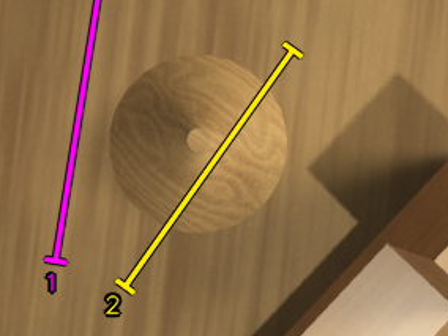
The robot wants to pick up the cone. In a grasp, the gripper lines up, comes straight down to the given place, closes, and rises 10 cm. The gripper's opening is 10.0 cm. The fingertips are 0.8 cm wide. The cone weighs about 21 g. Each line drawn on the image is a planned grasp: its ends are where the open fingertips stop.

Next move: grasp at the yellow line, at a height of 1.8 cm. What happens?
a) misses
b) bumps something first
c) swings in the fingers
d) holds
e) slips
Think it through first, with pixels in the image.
Open fingertips: [125, 286] and [292, 50]
Way in: clear.
The fingers overlap it by 0.9 cm from their tips.
They meet a corner or a slope.
That's too steep for friction to hold.
Answer: e
